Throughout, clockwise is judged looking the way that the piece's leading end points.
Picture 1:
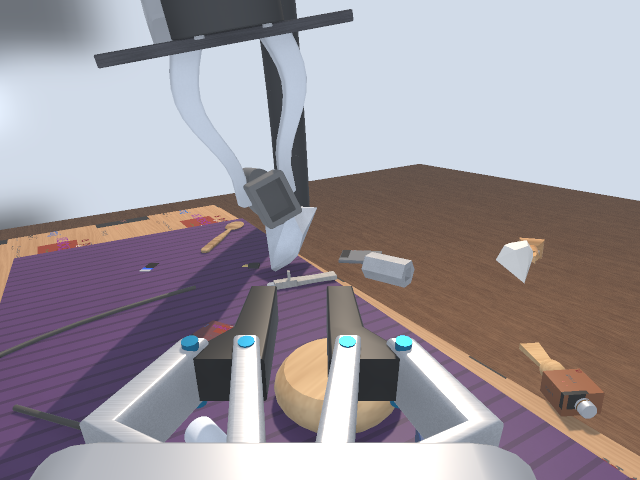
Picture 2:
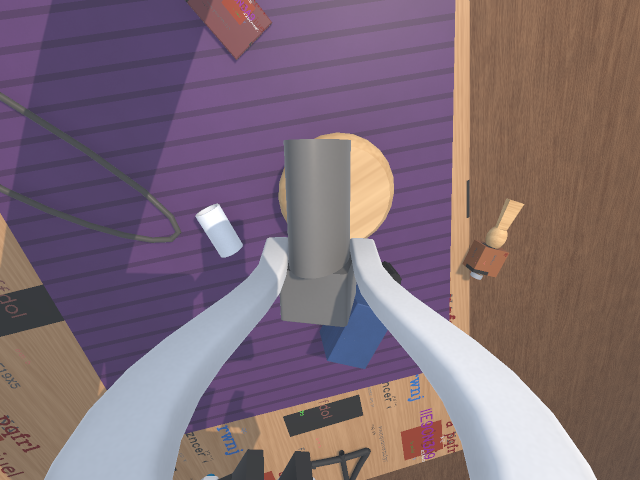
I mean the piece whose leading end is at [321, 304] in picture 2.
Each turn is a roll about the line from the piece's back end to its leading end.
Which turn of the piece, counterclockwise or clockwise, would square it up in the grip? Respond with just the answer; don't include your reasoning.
Counterclockwise
